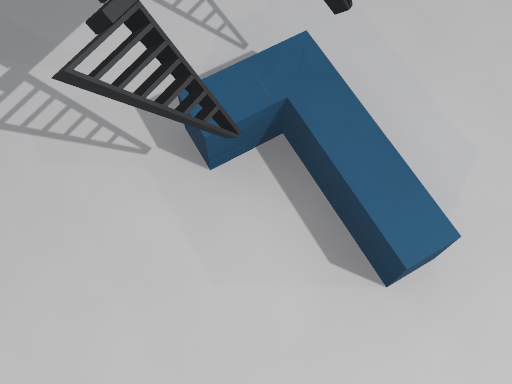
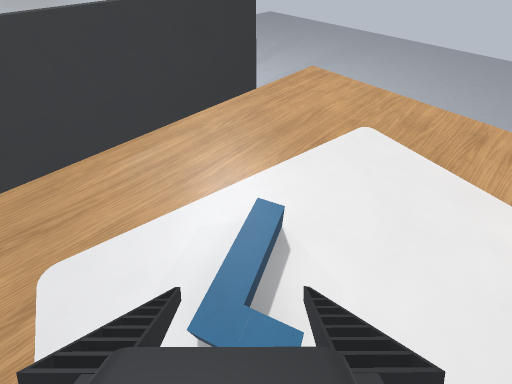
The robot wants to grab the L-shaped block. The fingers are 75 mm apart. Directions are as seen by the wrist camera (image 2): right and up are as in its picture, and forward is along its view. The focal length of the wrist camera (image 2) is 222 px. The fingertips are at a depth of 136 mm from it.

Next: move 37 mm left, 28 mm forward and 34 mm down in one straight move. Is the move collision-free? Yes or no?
No

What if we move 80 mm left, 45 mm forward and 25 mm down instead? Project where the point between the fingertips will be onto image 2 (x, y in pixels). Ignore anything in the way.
(146, 299)

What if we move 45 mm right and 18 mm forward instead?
(308, 281)

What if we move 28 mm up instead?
(241, 248)

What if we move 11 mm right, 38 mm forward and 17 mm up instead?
(259, 250)

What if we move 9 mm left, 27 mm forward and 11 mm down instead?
(231, 292)

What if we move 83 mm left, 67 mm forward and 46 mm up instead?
(155, 209)
